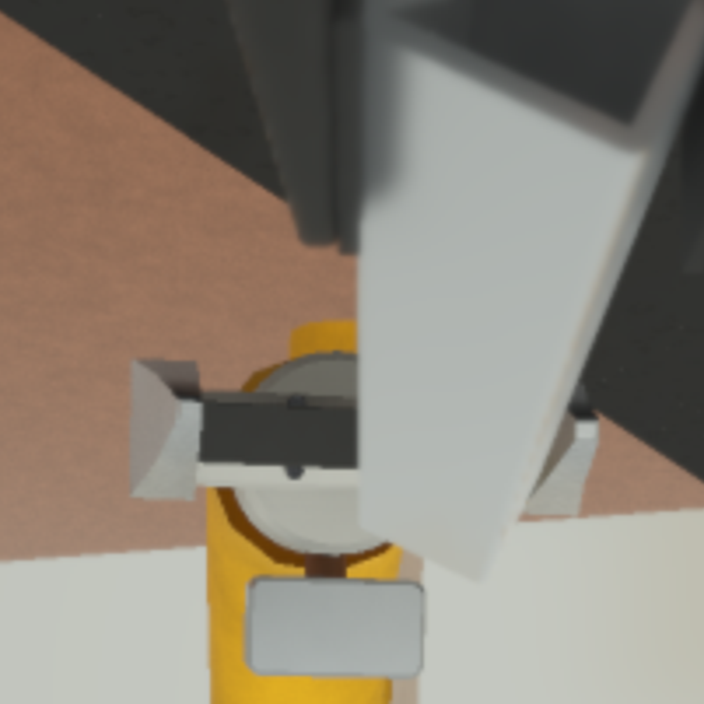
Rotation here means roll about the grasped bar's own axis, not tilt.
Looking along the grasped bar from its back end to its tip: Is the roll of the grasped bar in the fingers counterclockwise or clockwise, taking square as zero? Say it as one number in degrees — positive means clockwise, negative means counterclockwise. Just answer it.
23.5
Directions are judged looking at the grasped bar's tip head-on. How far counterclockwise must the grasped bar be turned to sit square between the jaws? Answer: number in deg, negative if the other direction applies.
-23.5
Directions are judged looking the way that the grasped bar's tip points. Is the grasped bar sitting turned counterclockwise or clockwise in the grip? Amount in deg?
clockwise, 23.5°
